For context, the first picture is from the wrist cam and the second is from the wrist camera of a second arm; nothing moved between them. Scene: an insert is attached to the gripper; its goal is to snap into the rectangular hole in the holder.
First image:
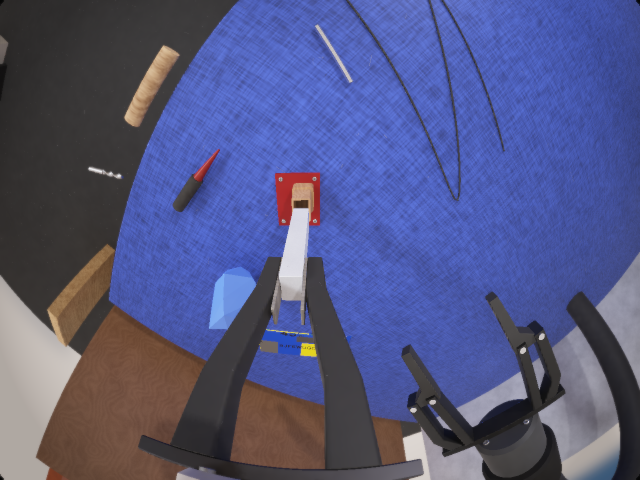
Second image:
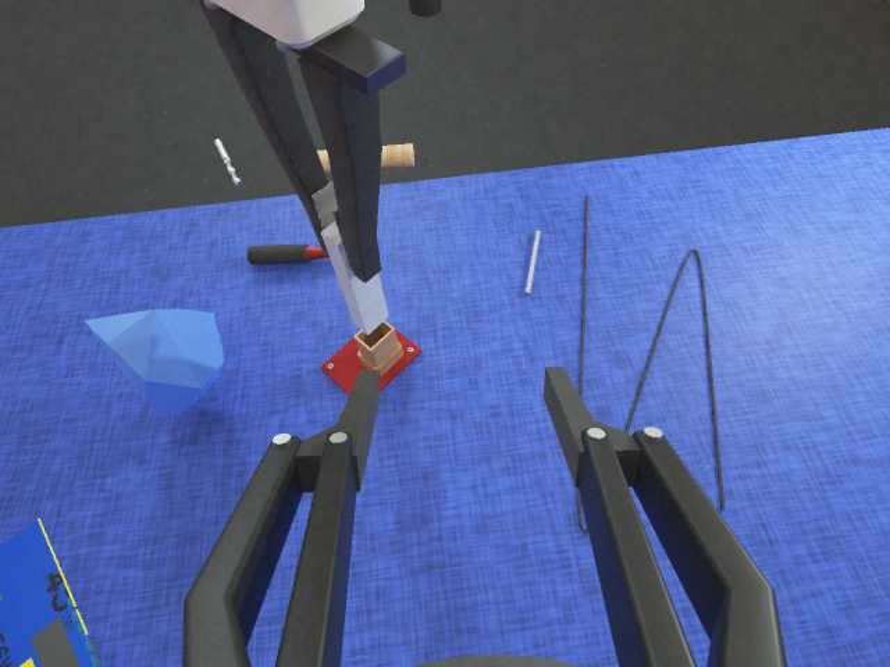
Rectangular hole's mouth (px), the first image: (301, 210)
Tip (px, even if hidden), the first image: (301, 218)
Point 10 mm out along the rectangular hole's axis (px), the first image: (300, 215)
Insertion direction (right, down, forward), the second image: [0.03, 0.50, 0.87]
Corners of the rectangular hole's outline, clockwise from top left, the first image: (293, 200), (308, 200), (308, 219), (294, 219)
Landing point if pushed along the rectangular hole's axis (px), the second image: (375, 333)
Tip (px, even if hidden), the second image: (371, 320)
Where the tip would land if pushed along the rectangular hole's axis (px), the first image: (302, 210)

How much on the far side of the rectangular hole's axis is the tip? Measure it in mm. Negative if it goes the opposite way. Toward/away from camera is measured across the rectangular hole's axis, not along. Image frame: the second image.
-1
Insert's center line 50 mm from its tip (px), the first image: (296, 254)
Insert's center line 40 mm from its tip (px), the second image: (360, 281)
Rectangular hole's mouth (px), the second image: (374, 332)
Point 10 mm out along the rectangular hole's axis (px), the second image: (371, 324)
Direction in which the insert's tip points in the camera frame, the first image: [0.00, -0.52, 0.85]
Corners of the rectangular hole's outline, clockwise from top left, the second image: (356, 336), (377, 317), (391, 329), (370, 348)

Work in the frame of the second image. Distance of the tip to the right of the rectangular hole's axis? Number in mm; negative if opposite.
1
